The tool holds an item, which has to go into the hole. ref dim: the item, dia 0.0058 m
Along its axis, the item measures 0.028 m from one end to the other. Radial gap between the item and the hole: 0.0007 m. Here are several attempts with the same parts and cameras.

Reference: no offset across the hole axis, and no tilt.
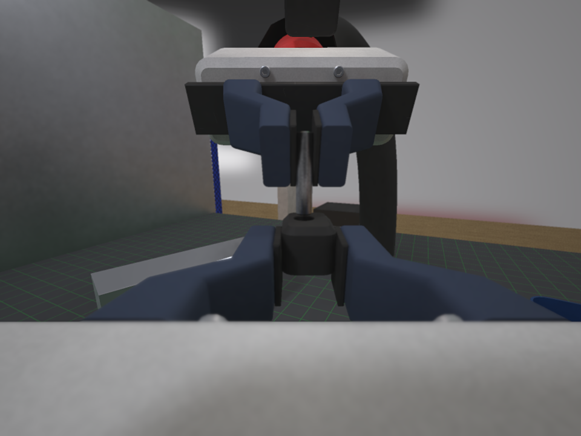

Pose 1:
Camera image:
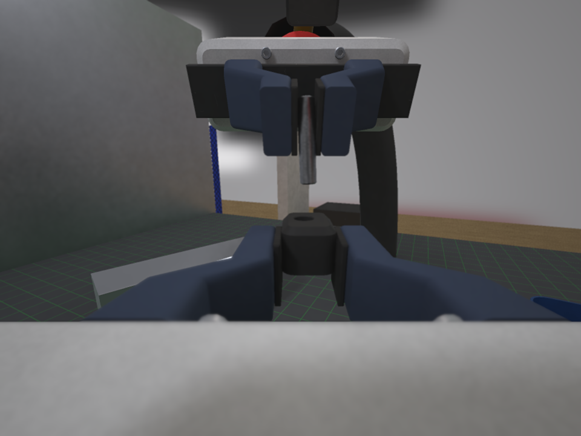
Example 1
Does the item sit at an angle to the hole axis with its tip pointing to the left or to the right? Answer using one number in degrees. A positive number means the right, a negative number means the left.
3

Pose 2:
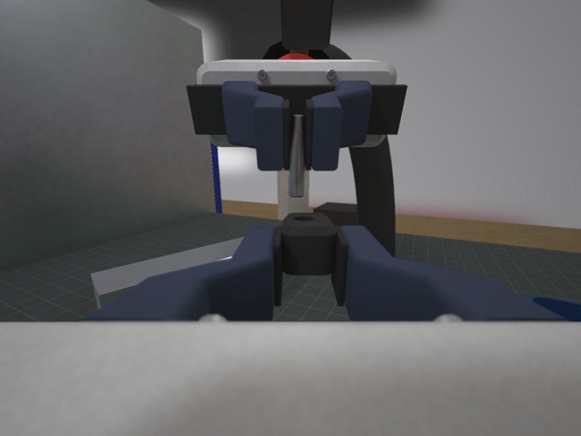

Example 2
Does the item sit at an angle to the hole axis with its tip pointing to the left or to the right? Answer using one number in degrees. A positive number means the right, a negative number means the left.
-1

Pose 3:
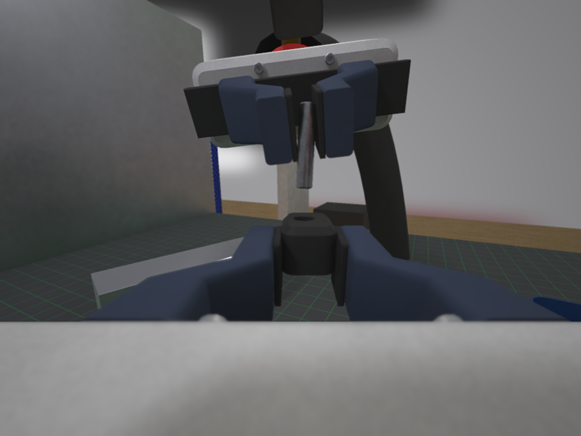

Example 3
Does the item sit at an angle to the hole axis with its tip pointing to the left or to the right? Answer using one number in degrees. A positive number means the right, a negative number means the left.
-2

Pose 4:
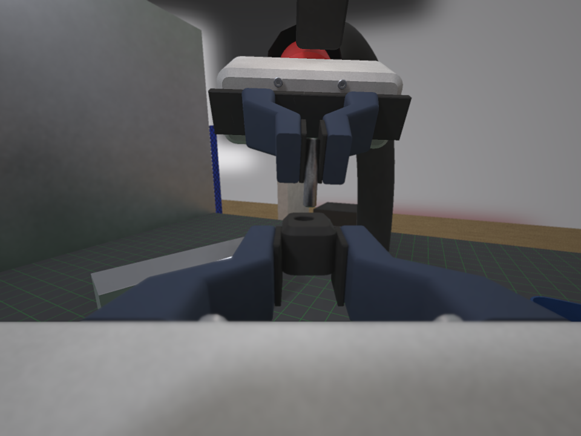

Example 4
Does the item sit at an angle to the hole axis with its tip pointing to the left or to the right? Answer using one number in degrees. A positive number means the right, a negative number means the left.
-2

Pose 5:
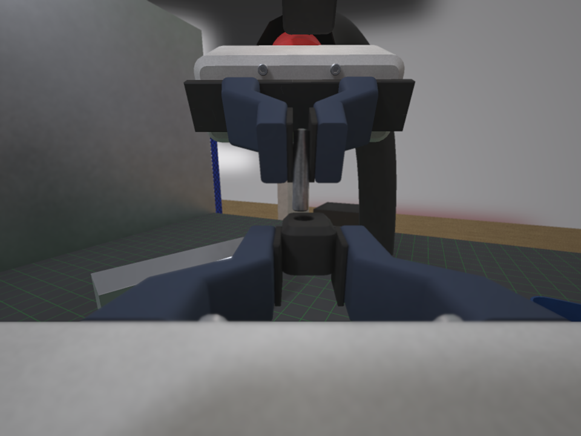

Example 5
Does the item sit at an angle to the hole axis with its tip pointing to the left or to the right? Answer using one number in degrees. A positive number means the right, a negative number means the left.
-1

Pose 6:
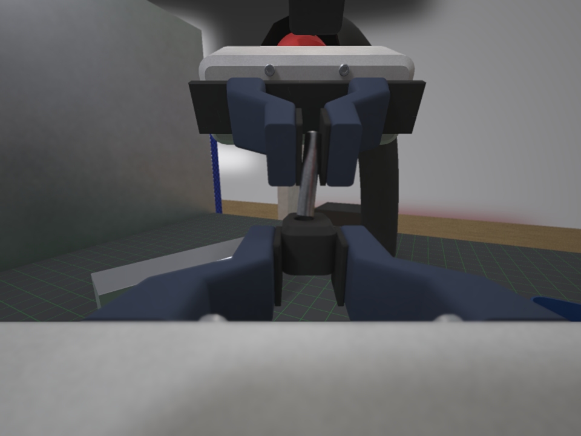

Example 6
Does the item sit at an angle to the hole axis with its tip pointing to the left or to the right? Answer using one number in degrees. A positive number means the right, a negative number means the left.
-5

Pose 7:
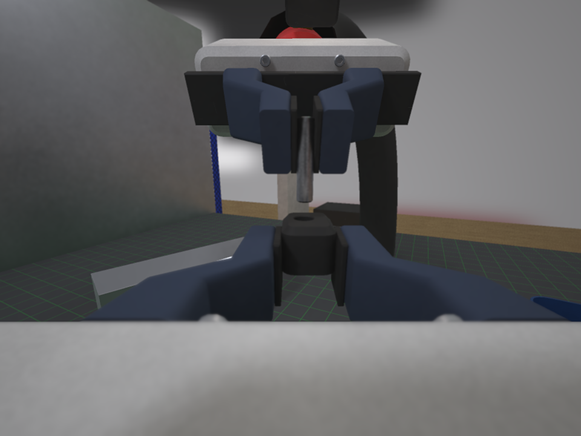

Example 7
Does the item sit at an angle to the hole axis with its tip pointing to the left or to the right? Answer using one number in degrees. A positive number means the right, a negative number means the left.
0
